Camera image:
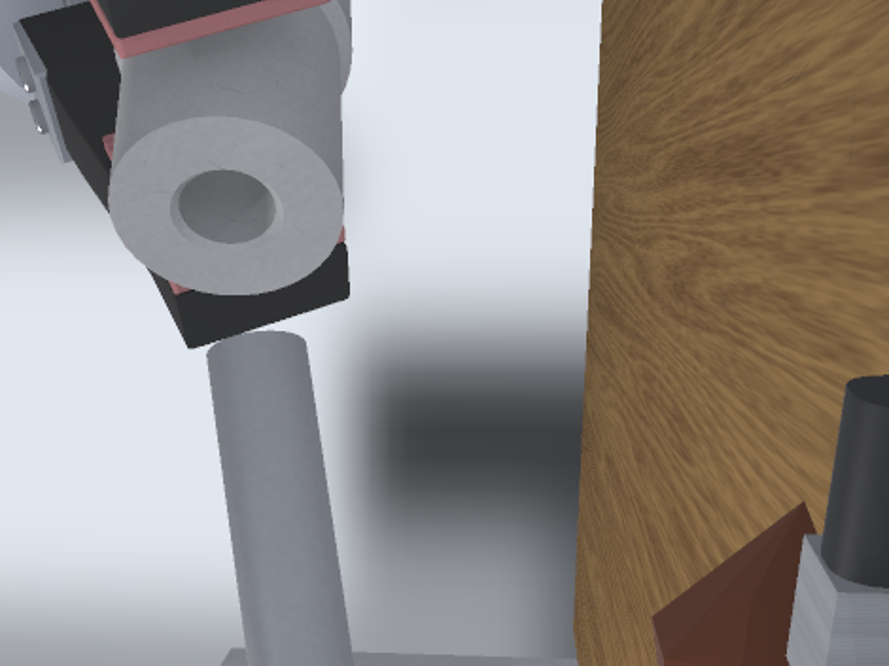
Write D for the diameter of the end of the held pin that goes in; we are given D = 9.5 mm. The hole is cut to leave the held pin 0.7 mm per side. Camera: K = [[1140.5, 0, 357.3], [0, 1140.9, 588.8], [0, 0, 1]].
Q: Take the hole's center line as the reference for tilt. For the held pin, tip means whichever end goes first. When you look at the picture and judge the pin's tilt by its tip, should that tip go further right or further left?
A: The tip should go further right.

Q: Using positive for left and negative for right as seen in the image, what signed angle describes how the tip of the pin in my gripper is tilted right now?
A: 9°

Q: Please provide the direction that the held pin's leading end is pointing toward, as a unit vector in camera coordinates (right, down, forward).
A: [-0.15, -0.98, 0.15]

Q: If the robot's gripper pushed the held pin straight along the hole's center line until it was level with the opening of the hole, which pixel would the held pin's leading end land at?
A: (261, 152)

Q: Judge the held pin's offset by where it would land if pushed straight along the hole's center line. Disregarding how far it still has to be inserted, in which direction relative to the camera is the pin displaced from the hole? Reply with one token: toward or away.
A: toward

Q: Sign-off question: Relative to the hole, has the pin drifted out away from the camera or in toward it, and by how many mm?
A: In toward the camera, 8.8 mm

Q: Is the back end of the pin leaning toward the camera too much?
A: No

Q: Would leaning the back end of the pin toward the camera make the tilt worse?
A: No

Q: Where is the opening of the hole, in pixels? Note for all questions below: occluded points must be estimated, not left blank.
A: (227, 213)

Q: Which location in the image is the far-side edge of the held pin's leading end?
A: (252, 368)

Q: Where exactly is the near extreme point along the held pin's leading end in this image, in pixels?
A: (260, 330)

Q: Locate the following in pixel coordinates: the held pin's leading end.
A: (256, 350)

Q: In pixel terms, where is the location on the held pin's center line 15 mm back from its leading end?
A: (278, 504)

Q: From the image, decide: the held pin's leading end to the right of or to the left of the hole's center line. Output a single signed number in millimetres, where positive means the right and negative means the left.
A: 3.5

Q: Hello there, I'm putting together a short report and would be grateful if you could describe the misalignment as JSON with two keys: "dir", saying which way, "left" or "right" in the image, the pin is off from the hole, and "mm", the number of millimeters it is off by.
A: {"dir": "right", "mm": 3.5}

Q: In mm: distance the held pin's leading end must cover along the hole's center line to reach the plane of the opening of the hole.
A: 26.6 mm

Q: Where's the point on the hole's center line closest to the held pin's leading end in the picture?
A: (219, 405)
